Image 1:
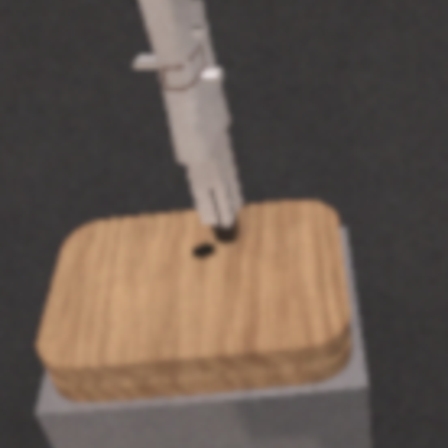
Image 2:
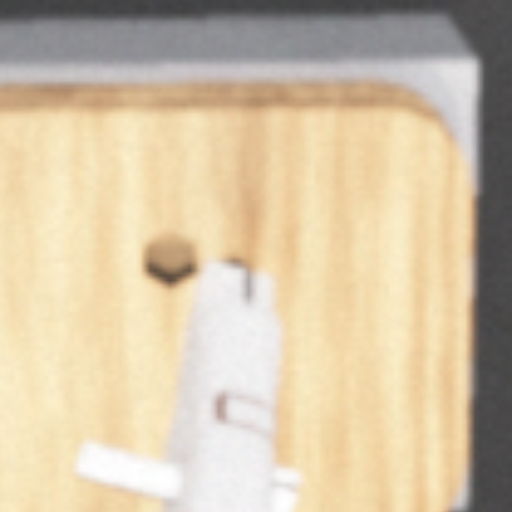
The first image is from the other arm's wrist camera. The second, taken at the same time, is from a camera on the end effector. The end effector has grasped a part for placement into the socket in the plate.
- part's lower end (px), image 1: (227, 236)
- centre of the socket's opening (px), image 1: (204, 250)
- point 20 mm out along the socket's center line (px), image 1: (191, 187)
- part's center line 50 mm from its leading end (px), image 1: (186, 60)
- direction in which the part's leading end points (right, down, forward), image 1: [0.10, 0.77, 0.63]
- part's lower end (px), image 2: (230, 282)
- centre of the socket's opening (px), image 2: (170, 259)
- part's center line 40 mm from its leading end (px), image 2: (218, 443)
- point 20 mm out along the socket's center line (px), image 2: (168, 326)
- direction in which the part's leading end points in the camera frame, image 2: [0.07, -0.23, 0.97]
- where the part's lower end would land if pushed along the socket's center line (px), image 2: (229, 267)
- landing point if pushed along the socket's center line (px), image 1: (230, 250)
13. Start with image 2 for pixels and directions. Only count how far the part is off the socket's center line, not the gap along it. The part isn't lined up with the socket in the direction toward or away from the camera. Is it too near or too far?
Too far
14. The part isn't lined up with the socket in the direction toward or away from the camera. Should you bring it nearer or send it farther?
Nearer
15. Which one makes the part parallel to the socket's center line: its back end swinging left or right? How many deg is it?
right, 3 degrees
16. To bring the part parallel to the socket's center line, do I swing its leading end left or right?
left
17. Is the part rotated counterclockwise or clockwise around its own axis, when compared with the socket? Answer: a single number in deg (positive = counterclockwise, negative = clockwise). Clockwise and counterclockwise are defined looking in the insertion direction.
-16
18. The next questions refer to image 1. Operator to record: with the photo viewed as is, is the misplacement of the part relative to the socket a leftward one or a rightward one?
Rightward
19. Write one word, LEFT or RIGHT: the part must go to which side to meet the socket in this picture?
LEFT
